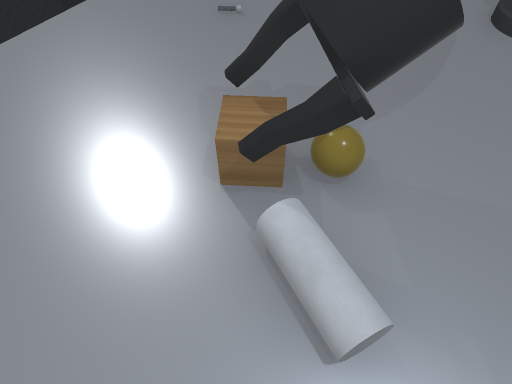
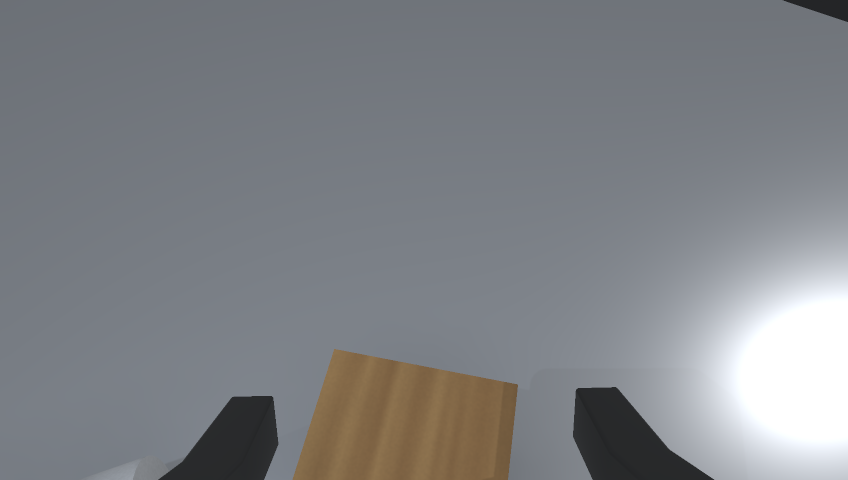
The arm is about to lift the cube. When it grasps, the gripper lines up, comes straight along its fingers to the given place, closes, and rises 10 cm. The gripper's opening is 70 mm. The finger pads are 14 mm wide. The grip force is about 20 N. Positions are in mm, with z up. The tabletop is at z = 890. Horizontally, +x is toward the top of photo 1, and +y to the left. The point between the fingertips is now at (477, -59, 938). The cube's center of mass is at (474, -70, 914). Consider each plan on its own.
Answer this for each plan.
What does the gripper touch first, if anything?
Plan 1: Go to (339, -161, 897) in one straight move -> The cube
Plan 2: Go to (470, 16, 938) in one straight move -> Nothing
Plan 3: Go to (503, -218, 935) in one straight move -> Nothing
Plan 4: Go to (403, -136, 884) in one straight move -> The cube
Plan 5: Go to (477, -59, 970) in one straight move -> Nothing
